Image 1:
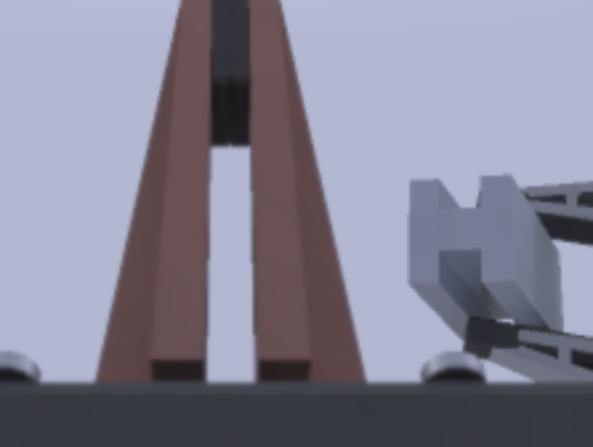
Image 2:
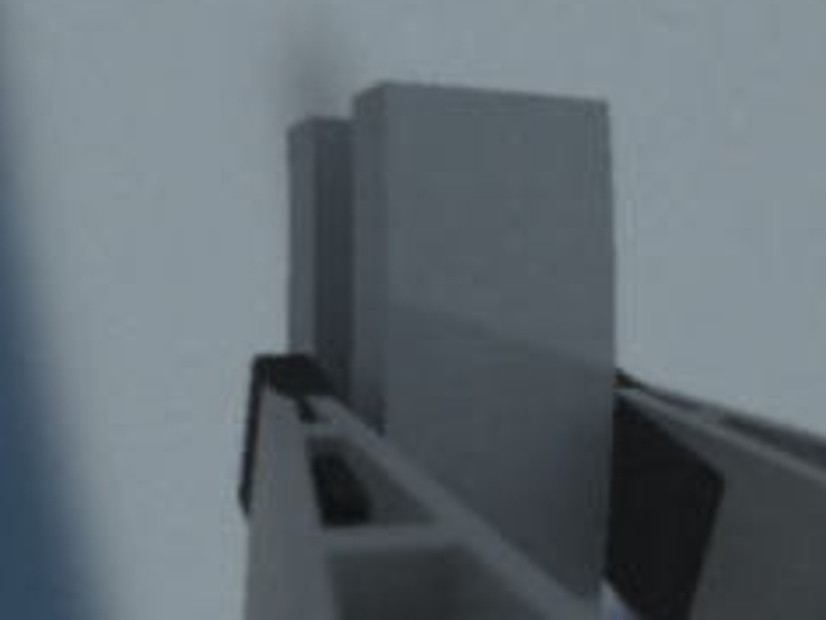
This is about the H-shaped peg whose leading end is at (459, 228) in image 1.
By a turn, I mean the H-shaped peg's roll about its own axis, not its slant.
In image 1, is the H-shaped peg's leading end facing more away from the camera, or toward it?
toward

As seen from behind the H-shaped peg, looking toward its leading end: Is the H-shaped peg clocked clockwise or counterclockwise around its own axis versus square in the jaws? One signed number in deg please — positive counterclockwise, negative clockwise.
-6

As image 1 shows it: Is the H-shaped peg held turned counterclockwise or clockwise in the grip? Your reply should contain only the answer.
counterclockwise
